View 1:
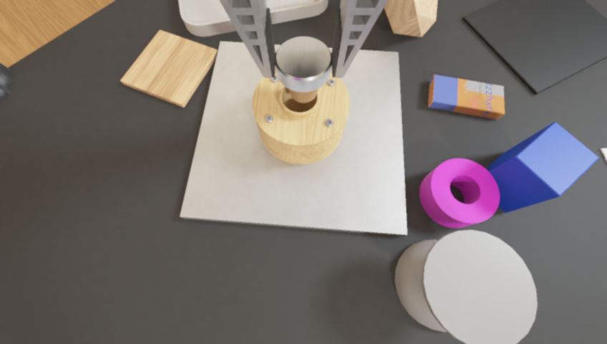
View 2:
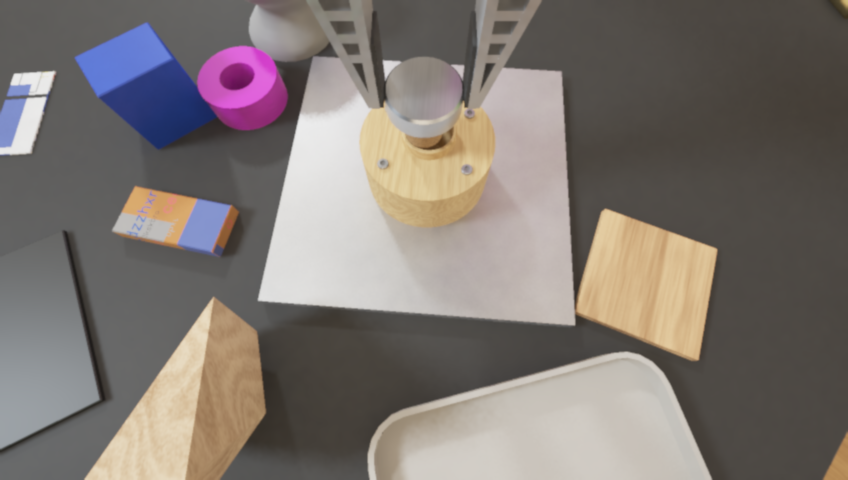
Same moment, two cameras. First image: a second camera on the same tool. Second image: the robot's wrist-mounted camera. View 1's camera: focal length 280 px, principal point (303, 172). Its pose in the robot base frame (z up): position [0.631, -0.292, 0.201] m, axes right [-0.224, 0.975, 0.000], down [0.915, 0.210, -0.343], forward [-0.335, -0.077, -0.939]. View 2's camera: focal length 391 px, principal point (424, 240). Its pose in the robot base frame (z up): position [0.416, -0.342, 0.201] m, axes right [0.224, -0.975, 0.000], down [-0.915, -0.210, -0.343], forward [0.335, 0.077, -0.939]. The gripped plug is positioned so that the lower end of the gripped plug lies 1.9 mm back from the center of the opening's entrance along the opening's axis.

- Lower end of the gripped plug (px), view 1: (303, 91)
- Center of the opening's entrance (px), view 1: (299, 97)
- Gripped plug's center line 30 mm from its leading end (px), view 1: (303, 56)
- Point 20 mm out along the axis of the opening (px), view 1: (299, 76)
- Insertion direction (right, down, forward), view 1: [0.00, 0.34, 0.94]
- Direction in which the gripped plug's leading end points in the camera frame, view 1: [0.00, 0.38, 0.92]
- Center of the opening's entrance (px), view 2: (429, 129)
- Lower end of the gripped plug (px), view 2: (423, 131)
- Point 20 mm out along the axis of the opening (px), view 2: (429, 100)
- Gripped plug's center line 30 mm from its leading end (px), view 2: (424, 87)
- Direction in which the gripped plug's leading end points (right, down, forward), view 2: [0.00, 0.30, 0.95]
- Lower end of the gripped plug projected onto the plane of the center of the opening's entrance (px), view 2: (423, 133)
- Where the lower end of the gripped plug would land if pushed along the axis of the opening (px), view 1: (303, 93)

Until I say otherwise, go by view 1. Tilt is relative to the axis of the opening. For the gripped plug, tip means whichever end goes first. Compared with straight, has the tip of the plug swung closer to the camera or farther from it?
closer

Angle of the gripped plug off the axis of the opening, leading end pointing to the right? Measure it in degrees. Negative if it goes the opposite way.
0

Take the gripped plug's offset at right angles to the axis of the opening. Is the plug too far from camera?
Yes

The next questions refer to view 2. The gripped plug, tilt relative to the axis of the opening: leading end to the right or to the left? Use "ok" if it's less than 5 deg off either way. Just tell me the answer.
ok
